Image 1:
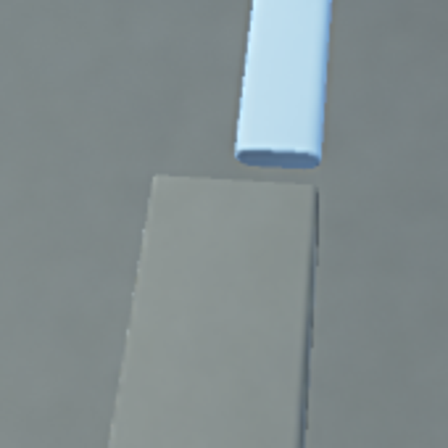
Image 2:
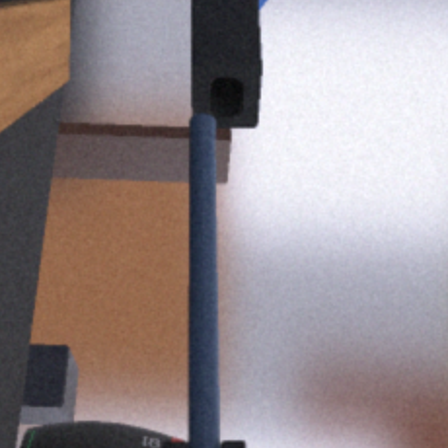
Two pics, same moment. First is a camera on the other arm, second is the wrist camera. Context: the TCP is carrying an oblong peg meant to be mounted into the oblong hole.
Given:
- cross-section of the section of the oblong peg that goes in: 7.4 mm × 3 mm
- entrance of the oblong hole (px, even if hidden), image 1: (237, 207)
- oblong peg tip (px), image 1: (277, 159)
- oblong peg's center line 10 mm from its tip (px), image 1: (286, 66)
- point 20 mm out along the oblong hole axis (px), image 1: (259, 16)
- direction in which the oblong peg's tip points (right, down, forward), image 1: [-0.13, 0.77, -0.63]
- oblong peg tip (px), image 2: (202, 131)
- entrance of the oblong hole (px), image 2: (225, 98)
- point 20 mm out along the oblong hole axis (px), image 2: (229, 243)
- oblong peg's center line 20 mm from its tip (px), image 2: (203, 289)
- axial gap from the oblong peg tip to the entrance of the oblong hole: 6.7 mm
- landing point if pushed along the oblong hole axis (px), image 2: (201, 85)
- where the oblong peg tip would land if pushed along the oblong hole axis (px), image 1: (271, 228)

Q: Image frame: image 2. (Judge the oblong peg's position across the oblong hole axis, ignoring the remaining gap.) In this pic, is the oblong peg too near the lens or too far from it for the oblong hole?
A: Too near

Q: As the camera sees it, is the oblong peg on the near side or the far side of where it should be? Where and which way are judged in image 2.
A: the near side

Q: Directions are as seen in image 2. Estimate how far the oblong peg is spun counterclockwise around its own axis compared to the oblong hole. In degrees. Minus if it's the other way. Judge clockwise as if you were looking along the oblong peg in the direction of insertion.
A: 0

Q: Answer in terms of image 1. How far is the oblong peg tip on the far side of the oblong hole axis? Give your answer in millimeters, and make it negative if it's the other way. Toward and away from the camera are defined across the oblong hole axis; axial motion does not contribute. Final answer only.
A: 2.7

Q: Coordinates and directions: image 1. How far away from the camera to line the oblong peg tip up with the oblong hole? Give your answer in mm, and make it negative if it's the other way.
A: -2.7
